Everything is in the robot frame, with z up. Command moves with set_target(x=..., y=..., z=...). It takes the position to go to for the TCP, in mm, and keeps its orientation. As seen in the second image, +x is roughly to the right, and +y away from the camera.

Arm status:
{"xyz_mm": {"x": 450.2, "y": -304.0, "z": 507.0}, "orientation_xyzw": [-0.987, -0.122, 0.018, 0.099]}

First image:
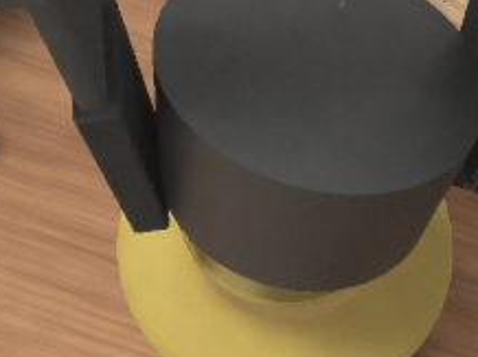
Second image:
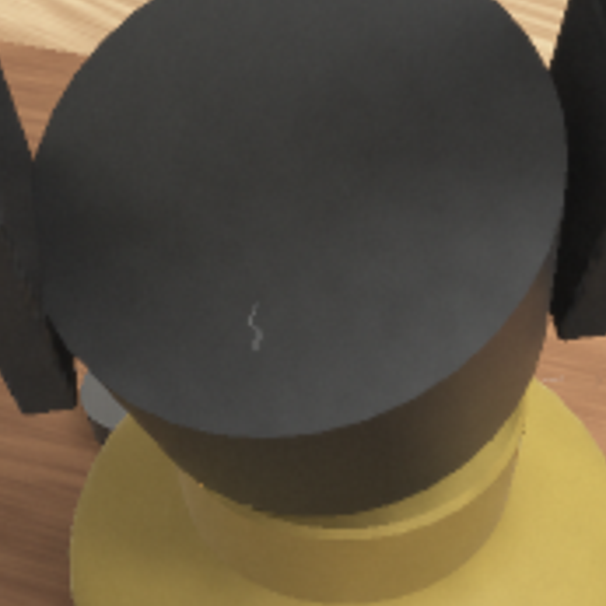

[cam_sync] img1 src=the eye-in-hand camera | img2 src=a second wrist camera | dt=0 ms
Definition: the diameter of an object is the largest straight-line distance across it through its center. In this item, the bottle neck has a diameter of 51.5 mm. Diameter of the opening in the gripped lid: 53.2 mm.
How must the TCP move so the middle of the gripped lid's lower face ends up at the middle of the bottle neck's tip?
set_target(x=452.5, y=-304.5, z=493.4)
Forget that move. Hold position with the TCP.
set_target(x=450.2, y=-304.0, z=507.0)
